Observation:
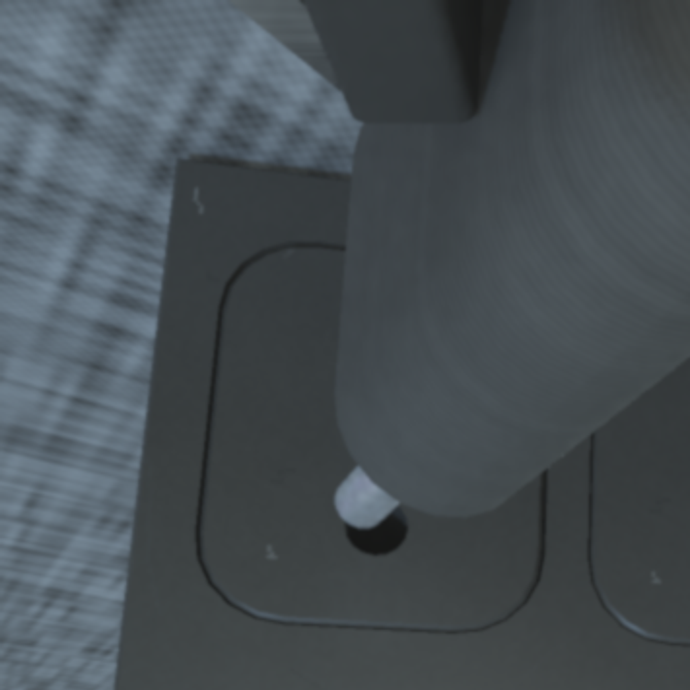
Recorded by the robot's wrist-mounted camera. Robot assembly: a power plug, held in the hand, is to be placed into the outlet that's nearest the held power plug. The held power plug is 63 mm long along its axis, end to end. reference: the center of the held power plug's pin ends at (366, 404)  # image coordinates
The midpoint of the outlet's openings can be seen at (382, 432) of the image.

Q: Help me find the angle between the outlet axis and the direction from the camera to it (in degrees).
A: 26
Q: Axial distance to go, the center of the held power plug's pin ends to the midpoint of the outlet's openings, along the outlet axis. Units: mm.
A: 6.9 mm
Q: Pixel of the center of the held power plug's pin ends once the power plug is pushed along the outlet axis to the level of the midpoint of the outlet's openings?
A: (372, 438)
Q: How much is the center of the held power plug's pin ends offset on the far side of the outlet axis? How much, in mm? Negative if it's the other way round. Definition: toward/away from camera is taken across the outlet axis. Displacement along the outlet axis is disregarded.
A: -0.5
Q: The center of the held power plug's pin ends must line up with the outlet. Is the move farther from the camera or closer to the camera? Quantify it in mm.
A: 0.5 mm farther
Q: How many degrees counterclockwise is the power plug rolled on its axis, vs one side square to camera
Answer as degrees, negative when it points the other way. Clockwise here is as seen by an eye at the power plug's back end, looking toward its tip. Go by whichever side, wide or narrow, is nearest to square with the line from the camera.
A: +29
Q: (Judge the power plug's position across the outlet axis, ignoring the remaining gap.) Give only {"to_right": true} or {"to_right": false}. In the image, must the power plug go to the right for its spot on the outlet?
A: {"to_right": true}
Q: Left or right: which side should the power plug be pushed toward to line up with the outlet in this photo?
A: right
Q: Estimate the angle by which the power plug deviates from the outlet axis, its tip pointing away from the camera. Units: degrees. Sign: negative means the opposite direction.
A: +6
